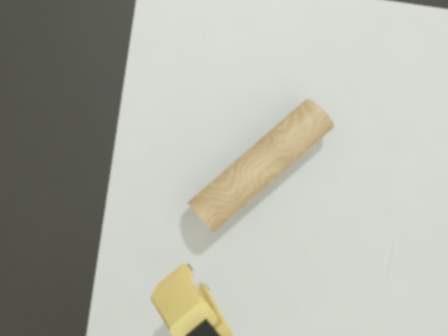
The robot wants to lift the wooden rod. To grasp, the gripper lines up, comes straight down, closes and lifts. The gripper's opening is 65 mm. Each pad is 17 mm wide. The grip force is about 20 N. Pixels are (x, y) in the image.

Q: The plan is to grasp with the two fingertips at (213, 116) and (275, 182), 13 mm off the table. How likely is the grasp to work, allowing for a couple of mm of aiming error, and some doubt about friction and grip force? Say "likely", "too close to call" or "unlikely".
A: likely
